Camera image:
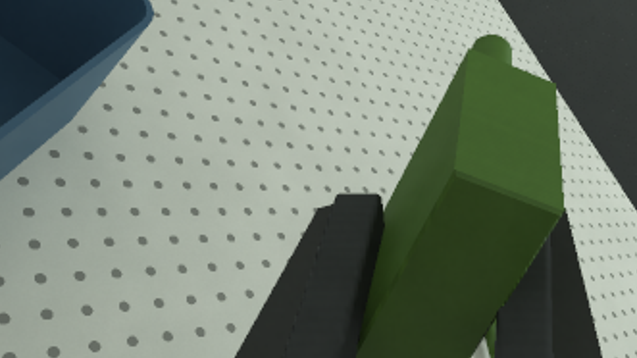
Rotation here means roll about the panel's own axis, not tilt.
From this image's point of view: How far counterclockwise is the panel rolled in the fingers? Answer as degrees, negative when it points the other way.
-26
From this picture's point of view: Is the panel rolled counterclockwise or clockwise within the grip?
clockwise
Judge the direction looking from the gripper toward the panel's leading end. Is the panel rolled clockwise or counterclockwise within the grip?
clockwise
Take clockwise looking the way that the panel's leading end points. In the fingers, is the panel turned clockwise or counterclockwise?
clockwise
